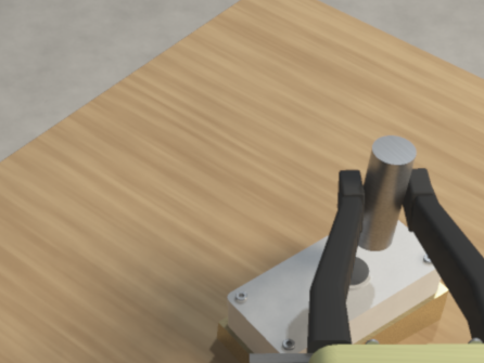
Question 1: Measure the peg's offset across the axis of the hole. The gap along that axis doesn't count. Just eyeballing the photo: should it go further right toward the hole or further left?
It should go further left.
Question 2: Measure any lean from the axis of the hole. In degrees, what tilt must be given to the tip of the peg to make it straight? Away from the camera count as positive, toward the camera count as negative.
+3.6°
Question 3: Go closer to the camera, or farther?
Closer.
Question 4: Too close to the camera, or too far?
Too far.
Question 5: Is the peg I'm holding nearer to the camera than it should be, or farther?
It's farther than it should be.
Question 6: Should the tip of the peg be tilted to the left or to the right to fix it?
The tip should be tilted to the right.
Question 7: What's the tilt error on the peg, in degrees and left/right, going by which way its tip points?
5.1° left
